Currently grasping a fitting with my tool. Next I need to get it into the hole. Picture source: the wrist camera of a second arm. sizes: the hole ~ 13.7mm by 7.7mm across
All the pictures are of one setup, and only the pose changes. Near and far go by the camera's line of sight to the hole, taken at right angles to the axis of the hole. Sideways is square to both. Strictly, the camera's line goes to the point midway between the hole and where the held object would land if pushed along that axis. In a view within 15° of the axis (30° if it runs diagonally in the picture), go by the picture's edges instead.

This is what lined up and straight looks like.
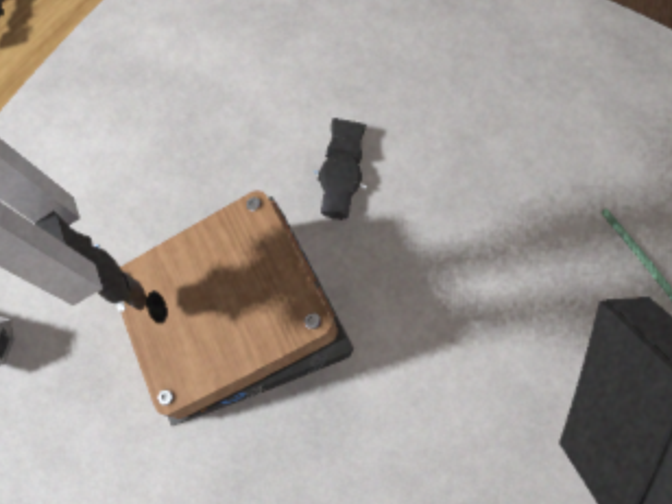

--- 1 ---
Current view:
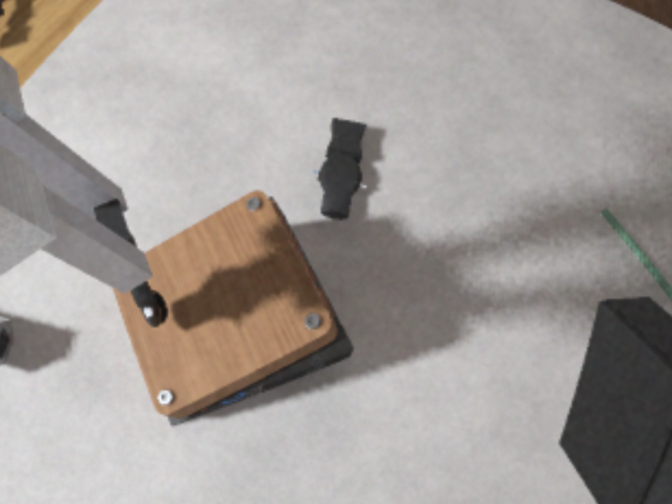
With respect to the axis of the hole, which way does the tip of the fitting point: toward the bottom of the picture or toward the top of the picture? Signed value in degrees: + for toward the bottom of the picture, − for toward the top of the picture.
18

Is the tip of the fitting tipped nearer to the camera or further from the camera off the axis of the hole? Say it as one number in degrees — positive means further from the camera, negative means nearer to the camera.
3

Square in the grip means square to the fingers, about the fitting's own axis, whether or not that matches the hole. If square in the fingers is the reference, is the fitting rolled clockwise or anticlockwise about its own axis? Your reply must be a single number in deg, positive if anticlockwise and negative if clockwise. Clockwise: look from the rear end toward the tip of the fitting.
-1

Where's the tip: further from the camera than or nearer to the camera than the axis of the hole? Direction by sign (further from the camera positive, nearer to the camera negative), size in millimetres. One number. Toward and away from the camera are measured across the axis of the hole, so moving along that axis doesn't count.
-4.8
